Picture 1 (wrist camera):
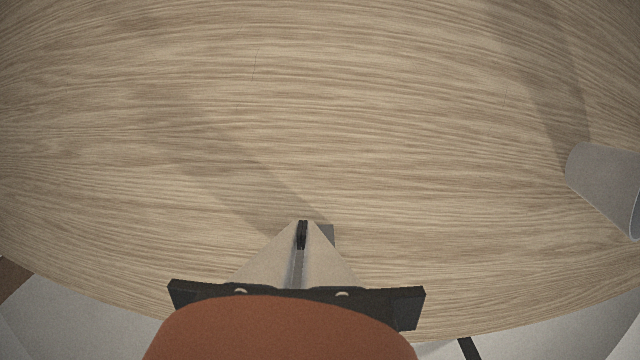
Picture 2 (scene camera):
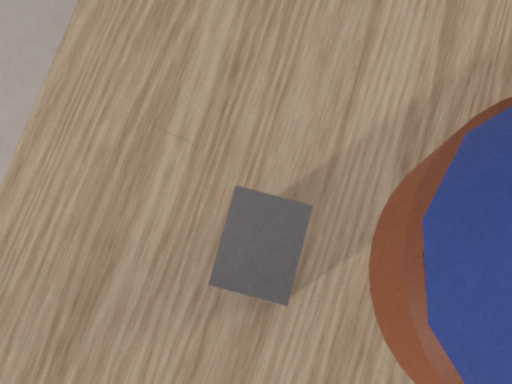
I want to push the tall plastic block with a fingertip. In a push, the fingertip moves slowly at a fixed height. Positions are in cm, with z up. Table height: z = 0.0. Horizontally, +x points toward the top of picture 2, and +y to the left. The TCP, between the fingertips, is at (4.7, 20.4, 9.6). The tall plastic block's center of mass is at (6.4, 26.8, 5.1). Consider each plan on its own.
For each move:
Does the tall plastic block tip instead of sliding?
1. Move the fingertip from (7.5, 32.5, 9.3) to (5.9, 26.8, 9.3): Yes
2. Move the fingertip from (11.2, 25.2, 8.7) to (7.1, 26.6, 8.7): Yes
